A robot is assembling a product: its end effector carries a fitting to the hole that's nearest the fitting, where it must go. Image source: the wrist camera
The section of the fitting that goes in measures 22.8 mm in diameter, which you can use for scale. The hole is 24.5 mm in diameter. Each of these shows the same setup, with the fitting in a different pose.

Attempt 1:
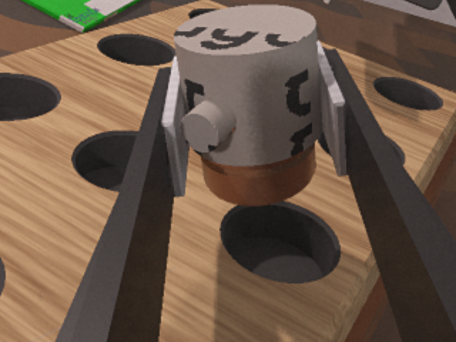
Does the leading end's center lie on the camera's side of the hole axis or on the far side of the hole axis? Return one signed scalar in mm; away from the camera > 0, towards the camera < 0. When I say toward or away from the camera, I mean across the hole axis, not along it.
-2

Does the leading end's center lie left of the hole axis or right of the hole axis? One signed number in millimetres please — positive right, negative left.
-7
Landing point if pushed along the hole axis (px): (246, 233)
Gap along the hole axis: 15 mm

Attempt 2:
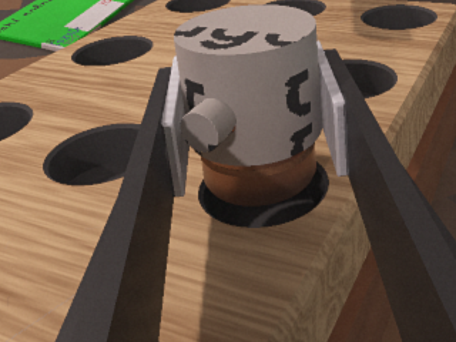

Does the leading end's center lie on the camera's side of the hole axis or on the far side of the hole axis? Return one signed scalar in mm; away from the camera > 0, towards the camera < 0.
2

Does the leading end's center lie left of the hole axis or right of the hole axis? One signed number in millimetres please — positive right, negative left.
0
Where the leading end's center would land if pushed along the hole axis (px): (261, 179)
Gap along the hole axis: 2 mm
